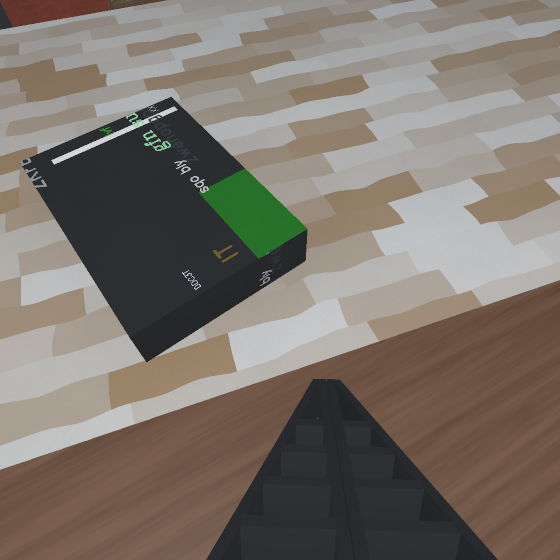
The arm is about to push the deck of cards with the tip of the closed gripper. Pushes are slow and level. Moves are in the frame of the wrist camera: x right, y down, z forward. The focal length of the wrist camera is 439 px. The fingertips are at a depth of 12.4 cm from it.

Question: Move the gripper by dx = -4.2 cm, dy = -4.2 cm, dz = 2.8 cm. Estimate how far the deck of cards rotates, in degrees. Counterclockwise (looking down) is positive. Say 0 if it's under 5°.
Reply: 0
